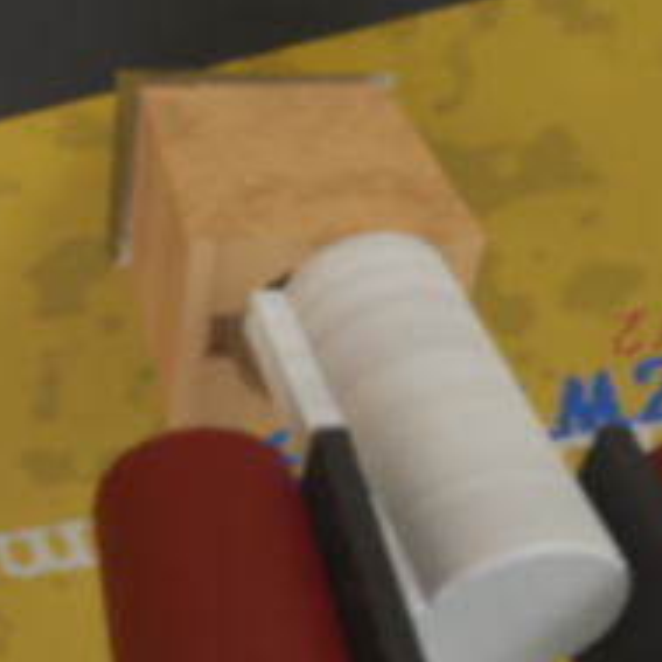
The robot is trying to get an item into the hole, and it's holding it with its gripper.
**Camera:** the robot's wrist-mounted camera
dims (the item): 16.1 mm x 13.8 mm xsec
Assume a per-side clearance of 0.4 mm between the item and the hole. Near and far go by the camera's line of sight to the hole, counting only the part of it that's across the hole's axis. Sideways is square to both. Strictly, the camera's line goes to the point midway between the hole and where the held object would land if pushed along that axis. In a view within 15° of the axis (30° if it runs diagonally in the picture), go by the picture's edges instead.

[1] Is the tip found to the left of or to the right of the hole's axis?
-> right
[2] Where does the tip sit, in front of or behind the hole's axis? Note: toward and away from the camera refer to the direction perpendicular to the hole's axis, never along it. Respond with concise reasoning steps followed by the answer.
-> Tip at (358, 299), hole at (319, 338)
Gap along the axis ≈ 8.2 mm
Pushed straight in, it lands at (333, 247)
Its miss has a component of 78.5 px toward the viewer
Scale that way ≈ 9.36 px/mm
Offset = 78.5 / 9.36 = 8.4 mm
=> in front
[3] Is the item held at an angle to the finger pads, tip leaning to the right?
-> no
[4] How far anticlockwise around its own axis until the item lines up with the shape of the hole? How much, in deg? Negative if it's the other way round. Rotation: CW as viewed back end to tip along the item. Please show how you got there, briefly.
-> Across its tip, its midline runs from (260, 305) to (455, 294)
Matched to the hole, that would run from (259, 307) to (456, 292)
So it's rolled about 1° clockwise
=> 1
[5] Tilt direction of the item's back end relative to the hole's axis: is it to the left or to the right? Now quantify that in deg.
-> right, 1°
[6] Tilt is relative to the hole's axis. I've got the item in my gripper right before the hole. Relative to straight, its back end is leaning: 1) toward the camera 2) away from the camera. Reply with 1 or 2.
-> 2
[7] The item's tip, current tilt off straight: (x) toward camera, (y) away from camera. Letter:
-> x
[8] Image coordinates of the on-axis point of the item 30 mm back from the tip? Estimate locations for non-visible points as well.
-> (512, 600)
